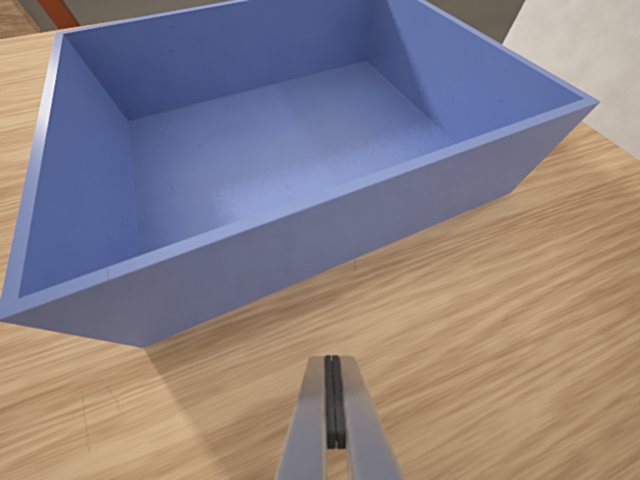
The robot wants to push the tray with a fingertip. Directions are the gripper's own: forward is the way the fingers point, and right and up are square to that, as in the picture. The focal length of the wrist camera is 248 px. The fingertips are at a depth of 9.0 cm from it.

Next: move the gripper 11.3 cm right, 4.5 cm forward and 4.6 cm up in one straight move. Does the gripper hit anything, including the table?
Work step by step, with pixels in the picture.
Path of the gripper's tip: (331, 361) to (550, 222)
Height above the table: 1.3 cm to 0.7 cm
Nothing is in the way.
Answer: No.

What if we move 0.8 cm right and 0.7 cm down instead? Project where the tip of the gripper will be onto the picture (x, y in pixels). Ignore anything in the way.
(354, 378)

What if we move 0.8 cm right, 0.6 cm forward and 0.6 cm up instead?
(351, 338)
